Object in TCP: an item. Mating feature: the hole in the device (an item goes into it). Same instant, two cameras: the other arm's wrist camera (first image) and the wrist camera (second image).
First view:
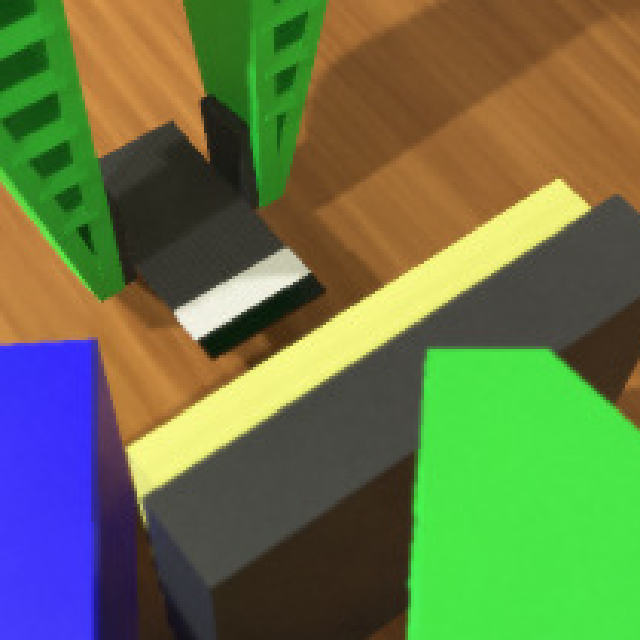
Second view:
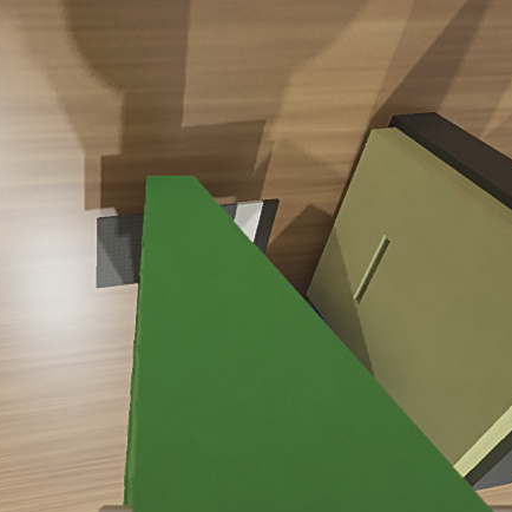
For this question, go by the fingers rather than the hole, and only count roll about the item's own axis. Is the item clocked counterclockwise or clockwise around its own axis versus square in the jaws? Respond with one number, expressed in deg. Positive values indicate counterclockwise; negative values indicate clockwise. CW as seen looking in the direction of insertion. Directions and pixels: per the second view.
2

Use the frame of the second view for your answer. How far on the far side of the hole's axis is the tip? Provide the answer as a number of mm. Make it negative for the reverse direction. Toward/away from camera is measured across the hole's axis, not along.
-3.3

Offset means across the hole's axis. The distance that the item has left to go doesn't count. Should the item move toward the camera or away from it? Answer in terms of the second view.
away

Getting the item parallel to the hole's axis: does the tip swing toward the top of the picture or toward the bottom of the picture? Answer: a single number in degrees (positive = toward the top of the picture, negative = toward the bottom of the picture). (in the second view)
0

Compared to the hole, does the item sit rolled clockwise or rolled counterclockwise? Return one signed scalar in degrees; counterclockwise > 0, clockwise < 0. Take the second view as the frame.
2

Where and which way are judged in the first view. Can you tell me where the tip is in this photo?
(270, 325)

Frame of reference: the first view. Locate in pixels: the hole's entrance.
(325, 471)

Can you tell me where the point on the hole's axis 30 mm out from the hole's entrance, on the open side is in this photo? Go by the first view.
(196, 318)

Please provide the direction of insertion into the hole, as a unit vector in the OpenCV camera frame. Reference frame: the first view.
[0.60, 0.72, -0.35]

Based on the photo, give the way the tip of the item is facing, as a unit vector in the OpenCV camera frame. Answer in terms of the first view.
[0.60, 0.72, -0.35]

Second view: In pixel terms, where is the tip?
(269, 235)

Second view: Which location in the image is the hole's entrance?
(370, 271)

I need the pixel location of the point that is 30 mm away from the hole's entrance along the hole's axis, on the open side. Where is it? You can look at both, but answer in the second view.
(256, 286)

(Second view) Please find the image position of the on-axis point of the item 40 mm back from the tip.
(103, 254)

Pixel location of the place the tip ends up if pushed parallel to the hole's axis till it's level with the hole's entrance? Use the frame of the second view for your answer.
(368, 223)

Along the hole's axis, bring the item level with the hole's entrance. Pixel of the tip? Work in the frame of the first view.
(381, 452)

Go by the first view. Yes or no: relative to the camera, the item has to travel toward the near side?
Yes

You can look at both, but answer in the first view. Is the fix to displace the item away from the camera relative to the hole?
No

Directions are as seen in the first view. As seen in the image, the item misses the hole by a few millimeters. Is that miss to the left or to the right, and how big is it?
To the right, 7.5 mm
